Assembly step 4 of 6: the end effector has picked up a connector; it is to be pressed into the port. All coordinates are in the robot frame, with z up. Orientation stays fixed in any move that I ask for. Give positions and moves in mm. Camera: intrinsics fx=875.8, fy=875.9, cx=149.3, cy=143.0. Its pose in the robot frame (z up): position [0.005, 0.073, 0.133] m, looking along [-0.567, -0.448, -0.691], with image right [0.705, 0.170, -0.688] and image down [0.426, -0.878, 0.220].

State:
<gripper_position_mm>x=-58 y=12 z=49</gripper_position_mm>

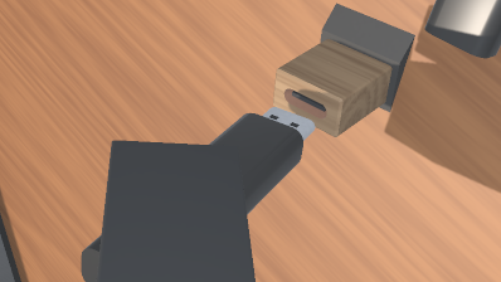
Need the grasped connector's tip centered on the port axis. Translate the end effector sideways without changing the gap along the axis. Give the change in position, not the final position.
x=0 y=2 z=0

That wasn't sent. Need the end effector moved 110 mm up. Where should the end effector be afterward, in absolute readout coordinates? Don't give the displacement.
x=-58 y=12 z=159
